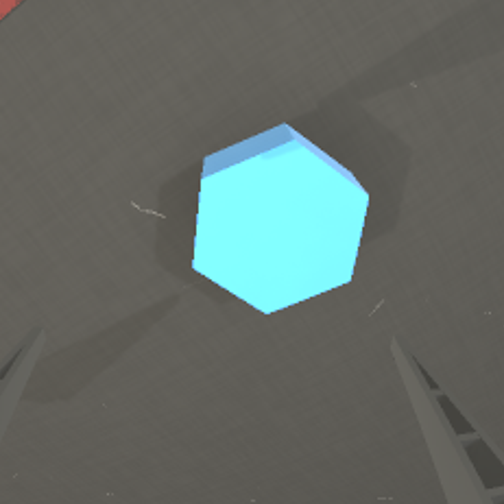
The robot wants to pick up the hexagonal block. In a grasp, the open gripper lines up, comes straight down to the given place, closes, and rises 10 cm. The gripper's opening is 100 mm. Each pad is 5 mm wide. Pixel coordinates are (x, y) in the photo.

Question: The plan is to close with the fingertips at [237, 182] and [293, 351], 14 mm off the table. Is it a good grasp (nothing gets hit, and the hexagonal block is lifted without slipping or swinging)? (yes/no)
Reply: no
